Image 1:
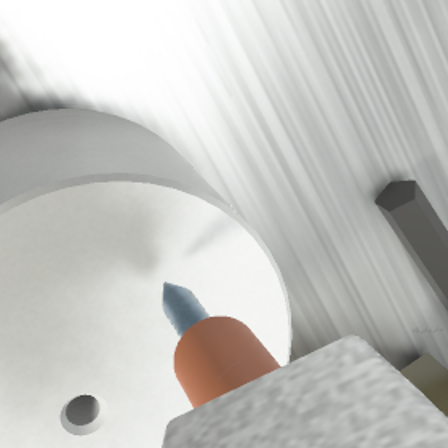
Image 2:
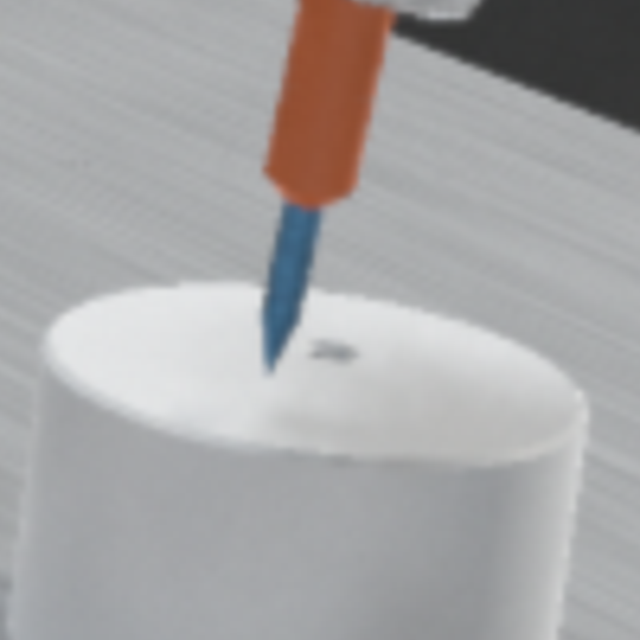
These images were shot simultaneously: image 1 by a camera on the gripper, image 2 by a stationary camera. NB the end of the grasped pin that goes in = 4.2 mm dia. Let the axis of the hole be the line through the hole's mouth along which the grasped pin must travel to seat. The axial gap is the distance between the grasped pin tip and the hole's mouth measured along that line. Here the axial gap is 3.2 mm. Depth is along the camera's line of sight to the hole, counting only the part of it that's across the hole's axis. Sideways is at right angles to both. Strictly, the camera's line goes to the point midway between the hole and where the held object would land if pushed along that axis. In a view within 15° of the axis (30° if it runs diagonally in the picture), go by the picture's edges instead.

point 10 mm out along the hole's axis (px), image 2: (341, 256)
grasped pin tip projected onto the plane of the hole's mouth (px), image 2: (263, 406)
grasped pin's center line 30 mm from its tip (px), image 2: (328, 90)
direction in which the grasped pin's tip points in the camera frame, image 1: [-0.17, -0.16, 0.97]
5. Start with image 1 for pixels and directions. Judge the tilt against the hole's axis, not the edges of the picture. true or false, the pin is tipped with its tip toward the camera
false
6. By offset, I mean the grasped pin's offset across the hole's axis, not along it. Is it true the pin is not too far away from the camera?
Yes
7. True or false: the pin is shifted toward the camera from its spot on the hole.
True
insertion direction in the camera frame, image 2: [-0.13, 0.98, 0.14]
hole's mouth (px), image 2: (328, 350)
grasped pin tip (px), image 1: (165, 284)
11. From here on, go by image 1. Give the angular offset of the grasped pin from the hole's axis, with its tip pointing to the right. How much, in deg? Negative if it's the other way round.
0
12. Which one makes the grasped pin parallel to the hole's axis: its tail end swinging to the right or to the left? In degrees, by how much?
0°
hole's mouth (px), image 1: (84, 414)
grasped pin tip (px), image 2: (268, 375)
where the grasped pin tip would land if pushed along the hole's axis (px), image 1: (158, 272)
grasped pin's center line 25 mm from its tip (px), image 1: (229, 377)
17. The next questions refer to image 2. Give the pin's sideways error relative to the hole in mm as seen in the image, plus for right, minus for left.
-5.7 mm
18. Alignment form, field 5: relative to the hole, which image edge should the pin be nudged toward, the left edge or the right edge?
Right edge
